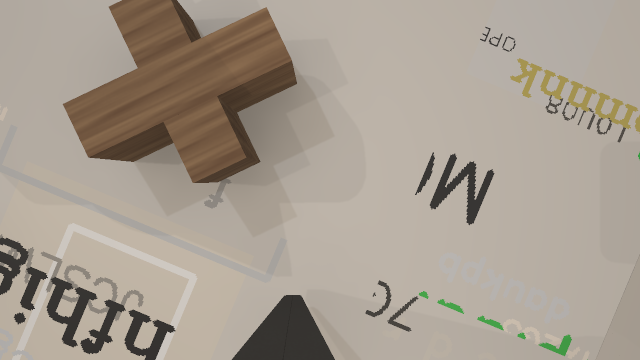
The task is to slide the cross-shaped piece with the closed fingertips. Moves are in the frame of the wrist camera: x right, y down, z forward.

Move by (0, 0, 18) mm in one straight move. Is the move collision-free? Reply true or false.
false

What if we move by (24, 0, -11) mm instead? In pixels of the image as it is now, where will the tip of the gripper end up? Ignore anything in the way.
(360, 308)
